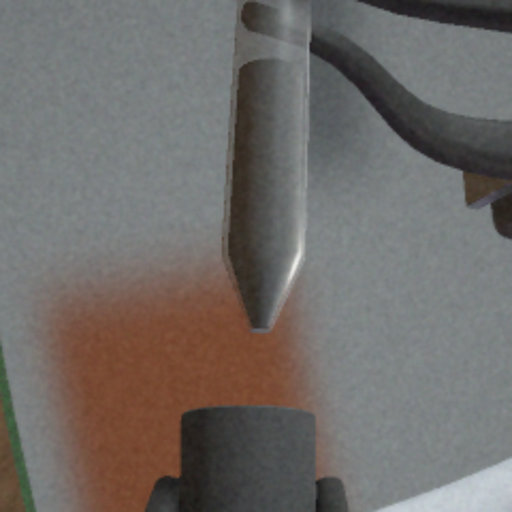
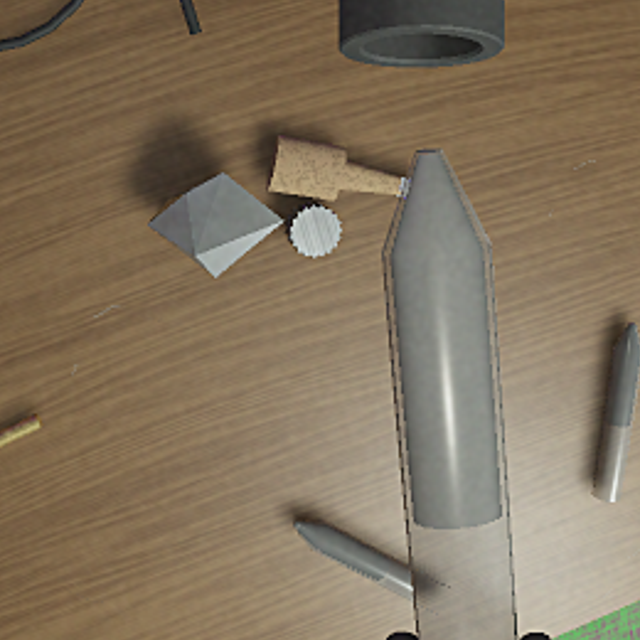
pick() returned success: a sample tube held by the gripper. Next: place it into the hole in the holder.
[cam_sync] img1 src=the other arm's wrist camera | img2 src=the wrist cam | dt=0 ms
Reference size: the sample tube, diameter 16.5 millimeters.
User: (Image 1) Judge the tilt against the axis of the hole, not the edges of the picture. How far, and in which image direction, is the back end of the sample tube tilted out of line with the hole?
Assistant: 1.9° to the right
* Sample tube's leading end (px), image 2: (428, 150)
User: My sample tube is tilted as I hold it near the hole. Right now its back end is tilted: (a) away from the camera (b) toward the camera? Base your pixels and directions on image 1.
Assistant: b
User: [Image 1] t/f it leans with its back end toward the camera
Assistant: true
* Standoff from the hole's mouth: 16 mm
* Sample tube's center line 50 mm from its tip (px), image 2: (454, 474)
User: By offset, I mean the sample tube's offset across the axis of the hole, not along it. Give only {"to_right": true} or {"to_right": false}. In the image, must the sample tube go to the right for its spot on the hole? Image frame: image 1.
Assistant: {"to_right": false}
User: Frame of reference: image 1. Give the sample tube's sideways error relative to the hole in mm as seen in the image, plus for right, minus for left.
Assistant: +2 mm
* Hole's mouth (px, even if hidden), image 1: (248, 415)
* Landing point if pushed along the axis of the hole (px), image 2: (427, 46)
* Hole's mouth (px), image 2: (421, 49)
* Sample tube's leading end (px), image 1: (260, 331)
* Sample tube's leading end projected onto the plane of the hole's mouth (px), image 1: (259, 415)
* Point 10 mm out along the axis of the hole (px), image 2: (421, 111)
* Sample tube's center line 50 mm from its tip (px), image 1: (269, 102)
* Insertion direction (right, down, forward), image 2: [-0.01, -0.97, -0.25]
